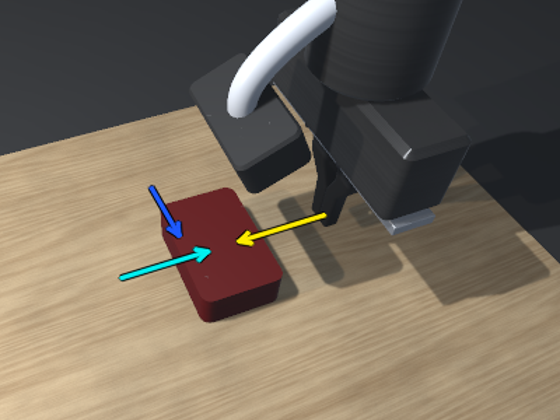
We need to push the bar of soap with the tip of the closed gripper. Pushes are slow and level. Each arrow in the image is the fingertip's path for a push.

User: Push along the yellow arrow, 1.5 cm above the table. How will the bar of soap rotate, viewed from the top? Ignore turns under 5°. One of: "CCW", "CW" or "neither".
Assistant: neither
